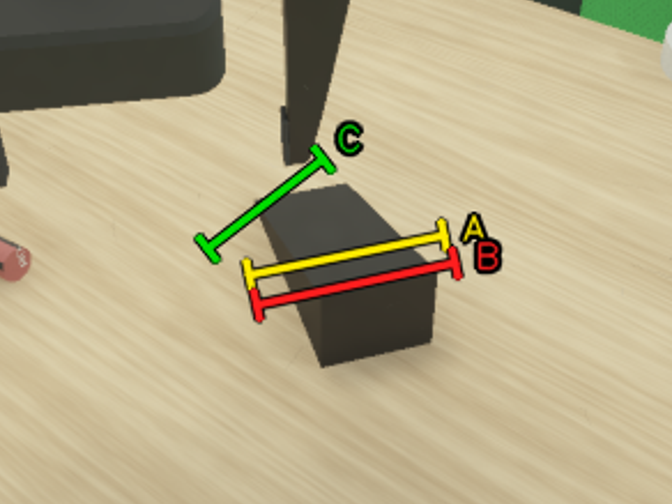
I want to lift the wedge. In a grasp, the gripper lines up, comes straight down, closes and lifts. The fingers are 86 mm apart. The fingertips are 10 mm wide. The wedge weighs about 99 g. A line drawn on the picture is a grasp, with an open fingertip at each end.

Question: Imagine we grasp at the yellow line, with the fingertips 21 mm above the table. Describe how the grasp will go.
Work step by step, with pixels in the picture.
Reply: Open fingertips: (249, 275) and (444, 235)
Way in: clear.
The fingers overlap it by 6 mm from their tips.
Width at the pads: 46 mm
Once gripped, the pads press on it head-on.
Weight: about 99 g
Center of mass: (346, 268), 1 mm horizontally from the middle of where it's gripped
The pads can hold that.
Answer: It's held firmly, and lifts cleanly.
